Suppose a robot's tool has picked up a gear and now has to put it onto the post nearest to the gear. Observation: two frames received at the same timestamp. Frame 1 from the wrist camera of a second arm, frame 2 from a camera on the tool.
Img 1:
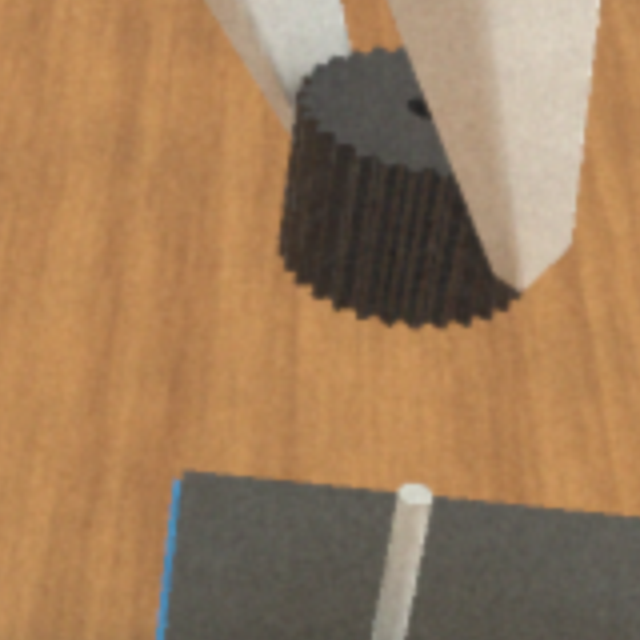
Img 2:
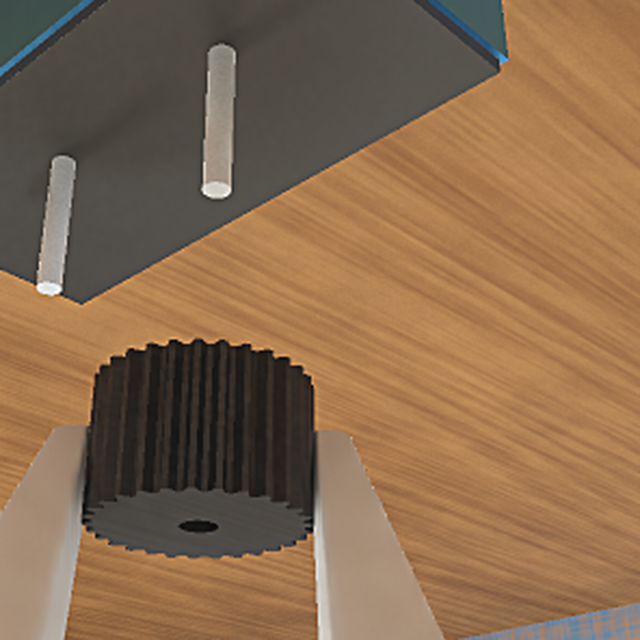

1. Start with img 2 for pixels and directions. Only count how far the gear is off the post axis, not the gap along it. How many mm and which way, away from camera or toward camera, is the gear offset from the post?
12 mm toward the camera.
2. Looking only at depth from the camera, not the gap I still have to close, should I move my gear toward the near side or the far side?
Toward the far side.
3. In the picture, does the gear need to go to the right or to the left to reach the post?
It needs to go to the right.
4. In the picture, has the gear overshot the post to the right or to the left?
It has overshot to the left.
